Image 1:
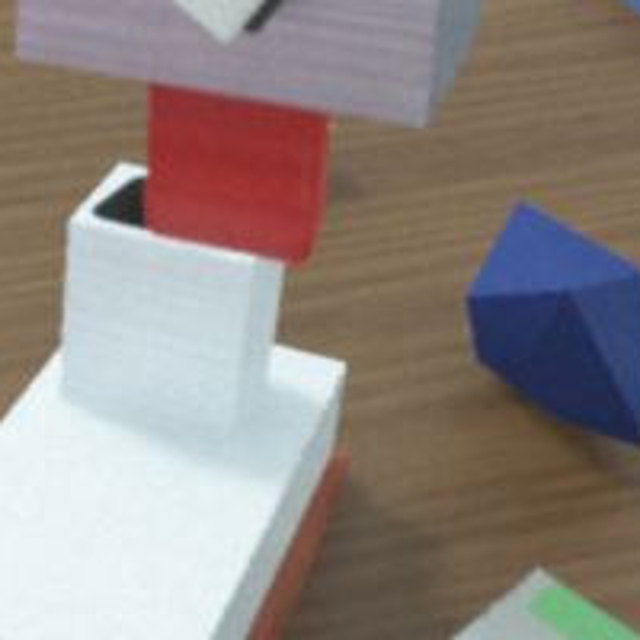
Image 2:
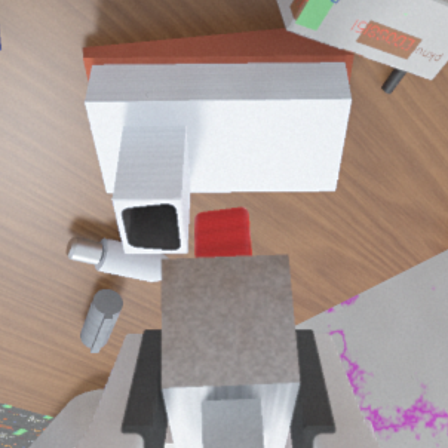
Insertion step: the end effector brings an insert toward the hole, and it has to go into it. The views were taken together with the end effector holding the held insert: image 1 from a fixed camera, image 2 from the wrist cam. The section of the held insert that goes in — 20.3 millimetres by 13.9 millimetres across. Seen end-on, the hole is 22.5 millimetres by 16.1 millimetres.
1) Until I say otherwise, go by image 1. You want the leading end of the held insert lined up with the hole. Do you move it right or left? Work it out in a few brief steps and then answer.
Tip at (240, 224), hole at (183, 209)
Gap along the axis ≈ 11.0 mm
Pushed straight in, it lands at (230, 303)
Its miss has a component of 57.4 px right
Scale that way ≈ 7.76 px/mm
Offset = 57.4 / 7.76 = 7.4 mm
Final answer: Left
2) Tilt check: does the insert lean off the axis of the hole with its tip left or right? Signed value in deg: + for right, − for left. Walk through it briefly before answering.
Tip at (240, 224)
20 mm back along its center line: (250, 68)
If it were straight, that would be at (260, 67)
The difference has a component of 10.0 px left
At about 8.91 px/mm, that's 10.0 / 8.91 = 1.1 mm
Its back end leans asin(1.1 / 20) = 3° that way, so its tip points right
Final answer: 3
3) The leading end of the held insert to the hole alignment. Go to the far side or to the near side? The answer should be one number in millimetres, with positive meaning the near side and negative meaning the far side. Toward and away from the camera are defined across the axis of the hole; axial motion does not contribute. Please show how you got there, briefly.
Image 1: tip at (240, 224), hole at (183, 209)
Image 2: tip at (221, 229), hole at (151, 228)
Let g be the gap along the axis, d the offset away from image 1's camera, and s the offset to the right in image 1
s ≈ 7.4 mm
In image 1 it looks -1.0 mm out along the axis: 0.89 g + 0.46 d - 0.01 s = -1.0
In image 2 it looks 18.2 mm across the axis (right is positive): -0.91 d - 0.41 s = 18.2
Solving: g = 11.0 mm, d = -23.3 mm
Final answer: -23.3
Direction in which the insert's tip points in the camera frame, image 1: [0.00, 0.82, 0.58]
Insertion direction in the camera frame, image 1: [-0.06, 0.83, 0.55]
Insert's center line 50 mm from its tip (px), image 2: (230, 416)
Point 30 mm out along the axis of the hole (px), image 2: (143, 318)
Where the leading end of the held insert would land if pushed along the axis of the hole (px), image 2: (221, 198)
